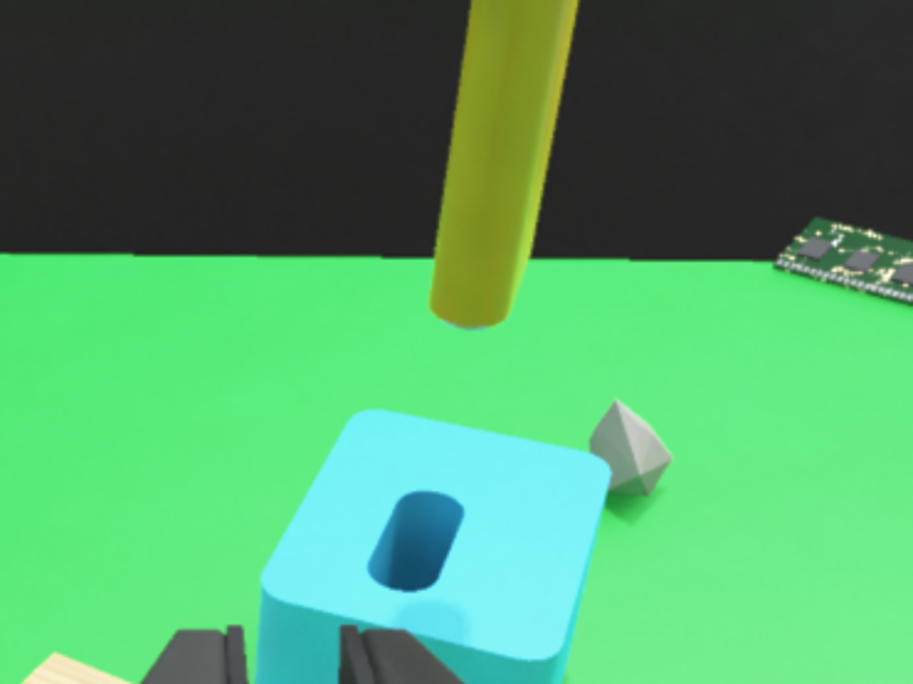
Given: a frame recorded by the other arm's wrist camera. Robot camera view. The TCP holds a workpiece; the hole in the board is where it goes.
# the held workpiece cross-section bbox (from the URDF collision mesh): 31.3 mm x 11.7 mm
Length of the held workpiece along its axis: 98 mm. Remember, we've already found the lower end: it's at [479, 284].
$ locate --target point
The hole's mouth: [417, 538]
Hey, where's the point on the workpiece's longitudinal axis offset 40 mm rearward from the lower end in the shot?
[525, 11]
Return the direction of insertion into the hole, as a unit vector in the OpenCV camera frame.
[-0.03, 0.80, 0.61]
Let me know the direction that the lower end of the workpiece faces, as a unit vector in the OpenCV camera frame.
[-0.03, 0.77, 0.64]
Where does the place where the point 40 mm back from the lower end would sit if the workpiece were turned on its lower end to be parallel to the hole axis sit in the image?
[522, 7]
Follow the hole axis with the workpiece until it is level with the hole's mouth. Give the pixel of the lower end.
[436, 561]
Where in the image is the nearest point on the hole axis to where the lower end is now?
[456, 264]
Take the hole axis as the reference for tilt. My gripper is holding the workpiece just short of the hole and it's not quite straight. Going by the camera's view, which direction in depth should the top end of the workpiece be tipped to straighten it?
Away from the camera
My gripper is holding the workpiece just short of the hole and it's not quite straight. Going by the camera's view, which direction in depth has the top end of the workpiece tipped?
Toward the camera
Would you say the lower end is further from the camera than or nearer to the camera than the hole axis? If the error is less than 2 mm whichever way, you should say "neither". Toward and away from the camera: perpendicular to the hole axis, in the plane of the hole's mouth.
Nearer
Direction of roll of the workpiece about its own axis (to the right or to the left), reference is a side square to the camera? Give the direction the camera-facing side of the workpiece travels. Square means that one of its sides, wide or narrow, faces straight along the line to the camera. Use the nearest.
Left
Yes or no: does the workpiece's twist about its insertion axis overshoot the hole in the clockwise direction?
No
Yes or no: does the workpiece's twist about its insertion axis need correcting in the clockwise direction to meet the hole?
Yes
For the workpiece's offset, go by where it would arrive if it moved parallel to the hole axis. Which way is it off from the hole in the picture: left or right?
Right
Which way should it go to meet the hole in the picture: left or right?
Left
